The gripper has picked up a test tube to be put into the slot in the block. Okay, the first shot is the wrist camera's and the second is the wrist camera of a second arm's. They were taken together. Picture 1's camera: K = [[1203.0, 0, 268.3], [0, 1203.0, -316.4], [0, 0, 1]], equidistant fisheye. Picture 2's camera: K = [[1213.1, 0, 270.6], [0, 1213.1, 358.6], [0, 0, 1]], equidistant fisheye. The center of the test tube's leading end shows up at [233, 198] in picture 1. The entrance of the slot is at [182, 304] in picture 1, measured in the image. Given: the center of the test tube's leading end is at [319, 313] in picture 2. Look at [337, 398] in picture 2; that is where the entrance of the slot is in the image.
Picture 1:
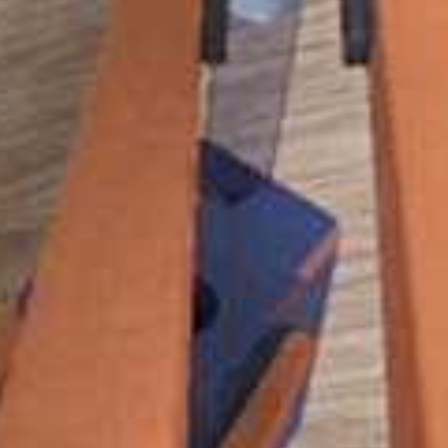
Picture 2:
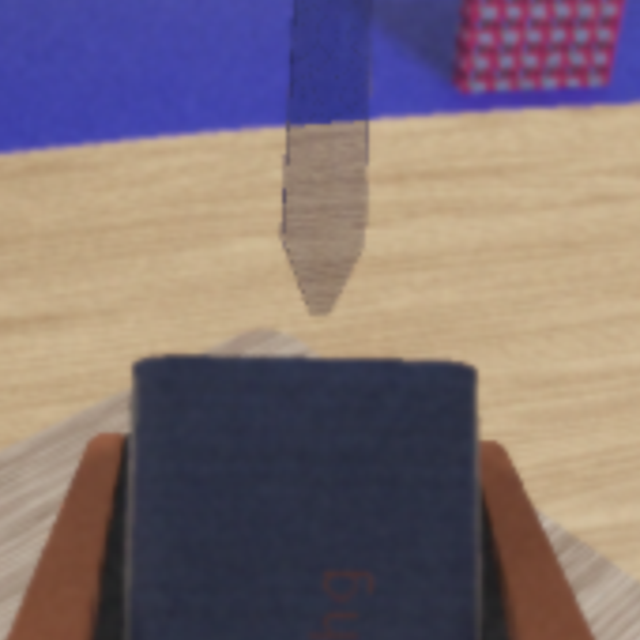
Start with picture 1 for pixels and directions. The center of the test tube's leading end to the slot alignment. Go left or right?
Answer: Left

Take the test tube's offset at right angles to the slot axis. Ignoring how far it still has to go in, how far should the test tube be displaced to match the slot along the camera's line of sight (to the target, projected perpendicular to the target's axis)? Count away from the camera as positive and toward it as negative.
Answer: -9 mm

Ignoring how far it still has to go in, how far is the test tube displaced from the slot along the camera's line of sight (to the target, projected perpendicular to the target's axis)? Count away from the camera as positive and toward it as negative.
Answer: +9 mm

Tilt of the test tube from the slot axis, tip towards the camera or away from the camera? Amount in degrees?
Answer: Away, 0.8°
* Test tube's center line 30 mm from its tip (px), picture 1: [255, 38]
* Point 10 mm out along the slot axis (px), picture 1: [182, 264]
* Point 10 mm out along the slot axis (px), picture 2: [337, 283]
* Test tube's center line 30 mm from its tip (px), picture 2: [331, 33]
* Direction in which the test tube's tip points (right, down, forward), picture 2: [-0.05, 0.97, -0.25]
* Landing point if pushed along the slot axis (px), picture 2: [319, 422]
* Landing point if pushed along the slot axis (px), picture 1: [230, 242]

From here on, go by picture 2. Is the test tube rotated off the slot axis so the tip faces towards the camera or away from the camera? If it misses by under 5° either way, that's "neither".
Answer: neither

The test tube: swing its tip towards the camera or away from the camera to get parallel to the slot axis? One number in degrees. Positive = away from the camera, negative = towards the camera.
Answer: 0.7
